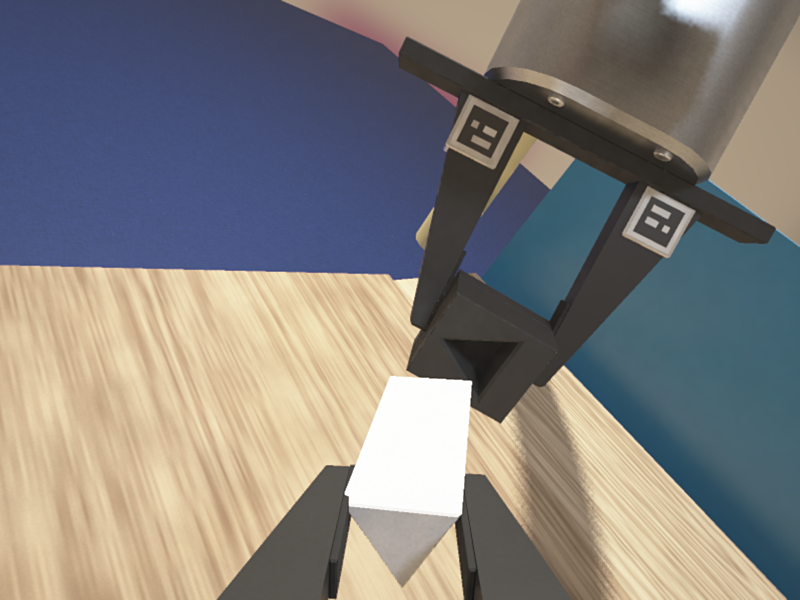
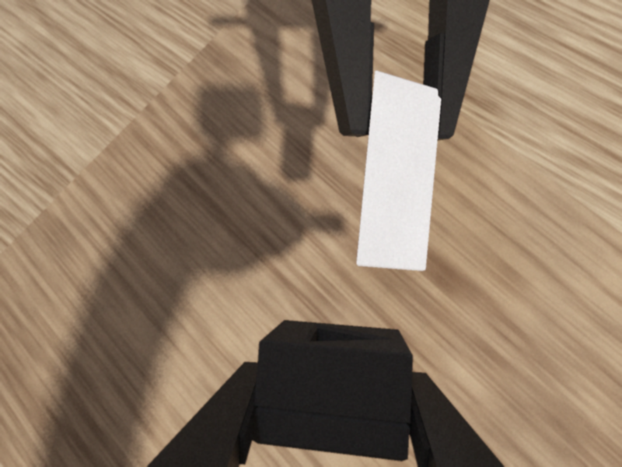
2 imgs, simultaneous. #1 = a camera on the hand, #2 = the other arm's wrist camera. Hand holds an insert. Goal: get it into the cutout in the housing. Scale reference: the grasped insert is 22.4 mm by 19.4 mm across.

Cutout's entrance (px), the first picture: (479, 361)
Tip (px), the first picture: (430, 398)
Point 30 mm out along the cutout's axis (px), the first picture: (479, 416)
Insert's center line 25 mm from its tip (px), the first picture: (419, 451)
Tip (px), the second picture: (379, 266)
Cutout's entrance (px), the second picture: (337, 333)
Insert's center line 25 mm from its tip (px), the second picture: (387, 179)
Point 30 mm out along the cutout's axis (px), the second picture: (344, 221)
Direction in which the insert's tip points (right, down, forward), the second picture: [-0.10, 0.99, -0.03]
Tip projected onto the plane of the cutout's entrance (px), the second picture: (375, 330)
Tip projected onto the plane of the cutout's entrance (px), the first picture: (435, 367)
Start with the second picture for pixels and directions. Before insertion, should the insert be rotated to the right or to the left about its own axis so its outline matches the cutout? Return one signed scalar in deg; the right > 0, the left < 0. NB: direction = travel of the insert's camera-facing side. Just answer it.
-0.5
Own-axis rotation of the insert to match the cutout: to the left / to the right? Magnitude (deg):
Left, 0.5 deg
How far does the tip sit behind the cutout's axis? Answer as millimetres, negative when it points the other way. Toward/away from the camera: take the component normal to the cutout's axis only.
9.4
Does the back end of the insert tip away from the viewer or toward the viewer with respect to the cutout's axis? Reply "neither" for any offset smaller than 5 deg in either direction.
neither
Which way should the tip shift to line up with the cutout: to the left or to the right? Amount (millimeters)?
Left, 10.2 mm
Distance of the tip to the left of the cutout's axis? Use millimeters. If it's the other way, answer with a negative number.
-10.2
